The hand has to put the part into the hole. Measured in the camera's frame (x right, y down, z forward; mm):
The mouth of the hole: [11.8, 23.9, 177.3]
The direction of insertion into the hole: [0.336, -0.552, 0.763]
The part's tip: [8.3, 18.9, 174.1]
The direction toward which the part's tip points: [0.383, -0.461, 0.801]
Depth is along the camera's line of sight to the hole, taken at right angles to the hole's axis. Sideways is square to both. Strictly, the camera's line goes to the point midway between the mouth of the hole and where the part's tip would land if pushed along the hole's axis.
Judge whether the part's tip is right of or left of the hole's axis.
left

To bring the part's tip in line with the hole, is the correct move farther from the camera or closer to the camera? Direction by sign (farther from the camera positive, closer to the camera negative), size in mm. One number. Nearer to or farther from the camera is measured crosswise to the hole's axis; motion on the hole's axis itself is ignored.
4.8

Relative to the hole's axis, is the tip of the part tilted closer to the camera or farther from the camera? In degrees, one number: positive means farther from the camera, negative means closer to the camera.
4

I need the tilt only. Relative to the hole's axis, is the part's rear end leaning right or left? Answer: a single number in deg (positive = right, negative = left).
-4
